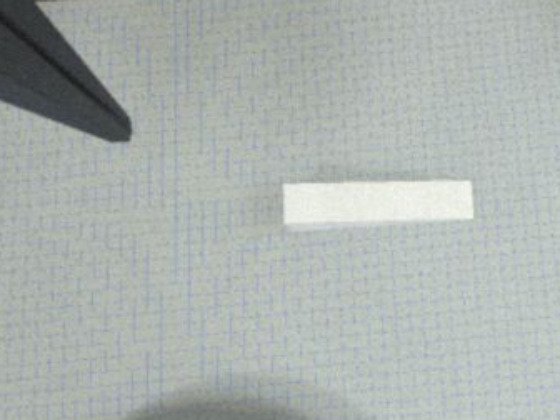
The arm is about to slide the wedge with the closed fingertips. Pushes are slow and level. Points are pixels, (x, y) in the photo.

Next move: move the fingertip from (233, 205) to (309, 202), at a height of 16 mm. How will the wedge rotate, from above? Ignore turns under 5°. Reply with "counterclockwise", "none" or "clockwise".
none
